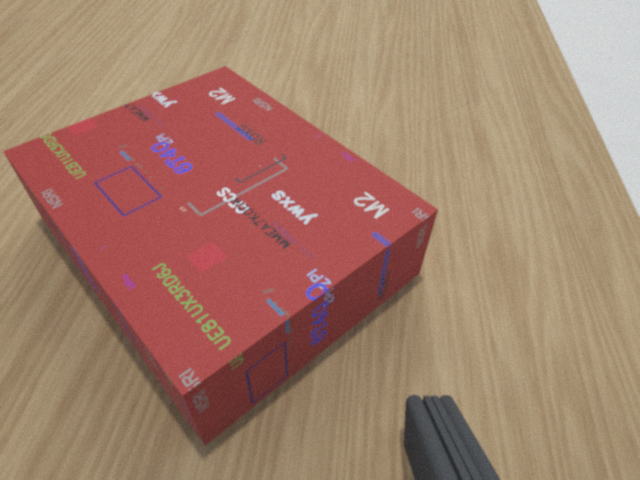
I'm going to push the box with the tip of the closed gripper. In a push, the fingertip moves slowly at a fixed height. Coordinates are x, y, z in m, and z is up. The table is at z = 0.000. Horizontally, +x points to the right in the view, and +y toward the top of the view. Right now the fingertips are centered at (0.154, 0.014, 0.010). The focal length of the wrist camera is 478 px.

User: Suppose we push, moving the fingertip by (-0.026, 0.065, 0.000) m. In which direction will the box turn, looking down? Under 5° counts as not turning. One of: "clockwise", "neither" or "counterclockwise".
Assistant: counterclockwise
